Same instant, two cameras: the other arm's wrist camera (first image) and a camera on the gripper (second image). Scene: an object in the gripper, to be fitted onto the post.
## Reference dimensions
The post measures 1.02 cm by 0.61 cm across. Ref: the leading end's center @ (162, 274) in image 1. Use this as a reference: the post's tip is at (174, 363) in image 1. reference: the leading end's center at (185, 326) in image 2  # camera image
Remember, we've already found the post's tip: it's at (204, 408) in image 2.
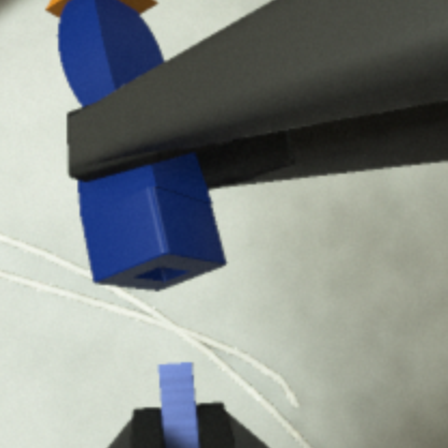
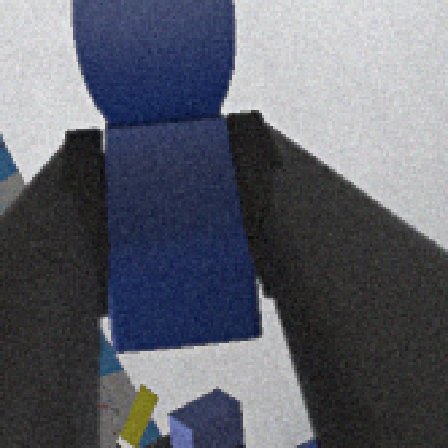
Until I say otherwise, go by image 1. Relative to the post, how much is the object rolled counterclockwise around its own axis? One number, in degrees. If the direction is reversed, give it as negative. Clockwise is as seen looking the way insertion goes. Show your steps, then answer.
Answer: Across its leading end, its midline runs from (126, 288) to (200, 259)
Matched to the post, that would run from (116, 284) to (207, 264)
So it's rolled about 34° clockwise
Final answer: -34
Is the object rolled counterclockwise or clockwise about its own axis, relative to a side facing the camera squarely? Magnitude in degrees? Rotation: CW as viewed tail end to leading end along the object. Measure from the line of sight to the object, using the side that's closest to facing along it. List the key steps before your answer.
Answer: Across its leading end, its midline runs from (126, 288) to (200, 259)
Square to the camera, that would run from (117, 284) to (207, 264)
So it's rolled about 33° clockwise
Final answer: clockwise, 33°
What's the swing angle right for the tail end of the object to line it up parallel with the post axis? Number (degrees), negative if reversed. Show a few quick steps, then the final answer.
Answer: Leading end at (162, 274)
50 mm back along its center line: (112, 51)
If it were straight, that would be at (144, 35)
The difference has a component of 33.5 px left
At about 4.73 px/mm, that's 33.5 / 4.73 = 7.1 mm
Its tail end leans asin(7.1 / 50) = 8° that way, so its leading end points right
Final answer: 8
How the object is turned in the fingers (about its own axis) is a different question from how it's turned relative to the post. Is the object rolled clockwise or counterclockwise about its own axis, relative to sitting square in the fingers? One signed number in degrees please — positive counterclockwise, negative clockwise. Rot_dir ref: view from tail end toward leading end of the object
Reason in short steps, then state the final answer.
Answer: Across its leading end, its midline runs from (126, 288) to (200, 259)
Square in the fingers, that would run from (126, 288) to (200, 259)
So it's rolled about 0°
Final answer: 0
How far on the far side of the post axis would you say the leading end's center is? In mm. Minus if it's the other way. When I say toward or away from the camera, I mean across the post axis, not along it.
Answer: -1.2
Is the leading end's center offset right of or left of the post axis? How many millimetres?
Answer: left, 1.0 mm
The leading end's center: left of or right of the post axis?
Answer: left
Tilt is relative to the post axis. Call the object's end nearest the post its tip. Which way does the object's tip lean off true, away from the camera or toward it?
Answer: Toward
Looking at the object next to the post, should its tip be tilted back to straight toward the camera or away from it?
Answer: Its tip should be tilted back away from the camera.
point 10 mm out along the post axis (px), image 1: (170, 311)
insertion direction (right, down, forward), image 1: [0.08, 0.94, -0.34]
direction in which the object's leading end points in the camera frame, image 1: [0.21, 0.88, -0.43]
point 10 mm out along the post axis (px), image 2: (199, 360)
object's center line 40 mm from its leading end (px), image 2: (158, 75)
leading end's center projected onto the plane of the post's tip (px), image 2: (194, 408)
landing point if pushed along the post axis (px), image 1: (169, 364)
